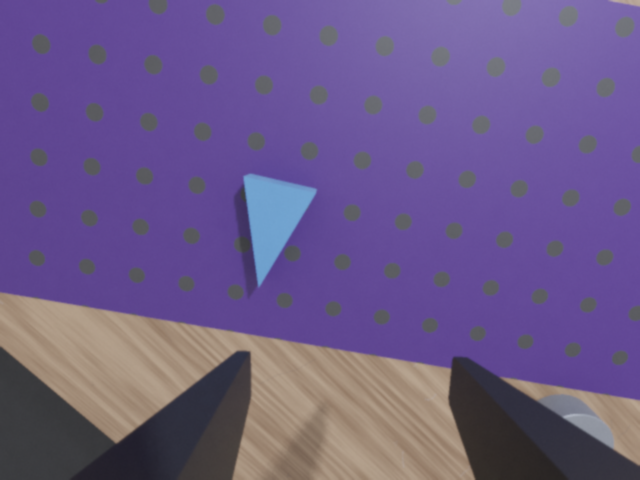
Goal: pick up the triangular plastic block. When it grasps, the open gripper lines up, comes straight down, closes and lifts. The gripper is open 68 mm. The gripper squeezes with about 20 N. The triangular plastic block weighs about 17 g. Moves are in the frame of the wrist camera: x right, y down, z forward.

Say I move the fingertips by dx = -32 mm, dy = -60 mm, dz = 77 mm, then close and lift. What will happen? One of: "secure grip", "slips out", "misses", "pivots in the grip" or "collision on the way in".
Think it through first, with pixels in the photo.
Open fingertips: (214, 213) and (343, 216)
Their height above the table: 10 mm
Way in: clear.
The fingers overlap it by 8 mm from their tips.
Width at the pads: 32 mm
Once gripped, the pads press on it about 20° from head-on.
Weight: about 17 g
Center of mass: (274, 217), 2 mm horizontally from the middle of where it's gripped
The pads can hold that.
Answer: secure grip
